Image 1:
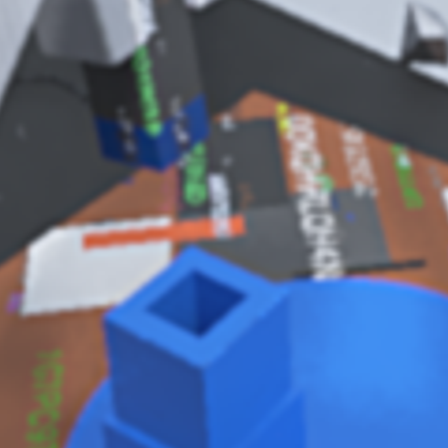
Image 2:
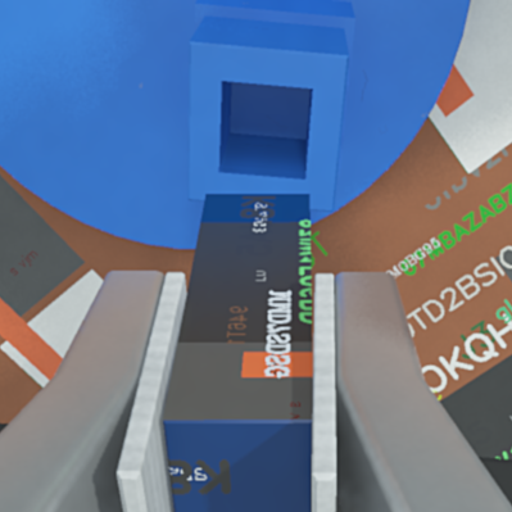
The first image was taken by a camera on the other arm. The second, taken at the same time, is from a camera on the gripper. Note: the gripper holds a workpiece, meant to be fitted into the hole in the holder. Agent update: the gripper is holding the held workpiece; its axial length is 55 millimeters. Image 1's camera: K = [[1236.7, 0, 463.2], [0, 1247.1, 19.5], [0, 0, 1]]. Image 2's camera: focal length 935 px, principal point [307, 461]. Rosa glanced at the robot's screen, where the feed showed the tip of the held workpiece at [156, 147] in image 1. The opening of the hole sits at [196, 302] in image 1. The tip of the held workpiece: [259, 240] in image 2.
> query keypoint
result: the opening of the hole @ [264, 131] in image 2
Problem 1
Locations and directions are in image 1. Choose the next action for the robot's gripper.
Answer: Tilt the workpiece's back end 5° to the right and 4° nearer to the camera, pivoting on its tip. Turn it 5° clockwise, as seen from its back end. Shift the workpiece 5.3 mm to the right and 3.7 mm nearer to the camera. Then slide it straight in.
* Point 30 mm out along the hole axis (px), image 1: [187, 186]
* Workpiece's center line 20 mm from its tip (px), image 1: [139, 57]
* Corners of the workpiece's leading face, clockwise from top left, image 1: [102, 159], [150, 122], [209, 135], [163, 174]
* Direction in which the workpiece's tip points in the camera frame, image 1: [0.06, 0.90, 0.44]
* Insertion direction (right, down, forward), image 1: [-0.04, 0.88, 0.48]
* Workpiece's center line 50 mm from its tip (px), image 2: [243, 451]
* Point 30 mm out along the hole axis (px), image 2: [256, 182]
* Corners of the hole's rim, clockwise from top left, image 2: [221, 80], [313, 88], [305, 179], [218, 172]
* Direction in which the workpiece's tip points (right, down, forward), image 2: [0.00, -0.64, 0.77]
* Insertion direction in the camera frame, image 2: [0.00, -0.55, 0.83]
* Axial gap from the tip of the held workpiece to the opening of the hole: 37.5 mm
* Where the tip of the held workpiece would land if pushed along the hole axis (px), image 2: [269, 168]
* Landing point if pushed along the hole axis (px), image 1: [170, 294]

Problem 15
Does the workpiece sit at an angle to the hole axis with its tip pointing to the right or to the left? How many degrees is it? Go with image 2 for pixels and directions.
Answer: Left, 1°

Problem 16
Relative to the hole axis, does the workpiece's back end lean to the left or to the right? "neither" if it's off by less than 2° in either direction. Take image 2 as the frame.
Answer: neither

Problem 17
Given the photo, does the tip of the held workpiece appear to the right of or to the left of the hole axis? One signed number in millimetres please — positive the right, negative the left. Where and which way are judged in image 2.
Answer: 1.7

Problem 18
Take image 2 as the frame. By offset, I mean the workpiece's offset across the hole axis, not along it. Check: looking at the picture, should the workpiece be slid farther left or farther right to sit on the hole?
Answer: Farther left

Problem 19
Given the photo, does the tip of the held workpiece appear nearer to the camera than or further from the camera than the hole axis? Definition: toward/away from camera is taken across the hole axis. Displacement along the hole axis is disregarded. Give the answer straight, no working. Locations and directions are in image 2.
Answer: Further
